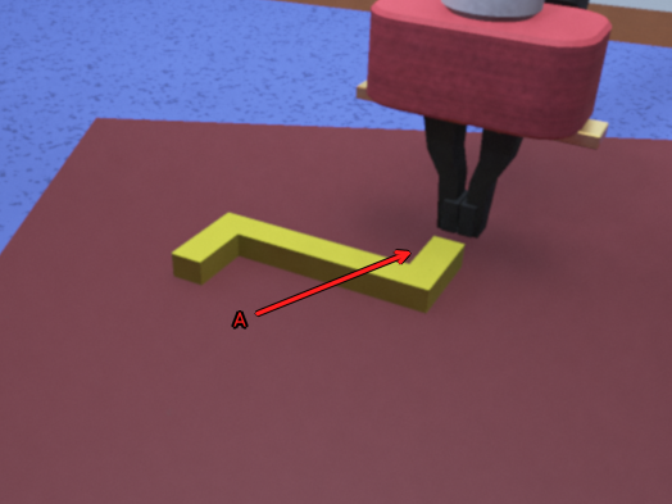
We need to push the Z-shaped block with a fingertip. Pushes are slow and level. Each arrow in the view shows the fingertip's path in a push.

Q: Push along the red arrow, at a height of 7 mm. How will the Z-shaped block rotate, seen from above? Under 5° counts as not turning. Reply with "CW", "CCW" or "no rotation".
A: CCW
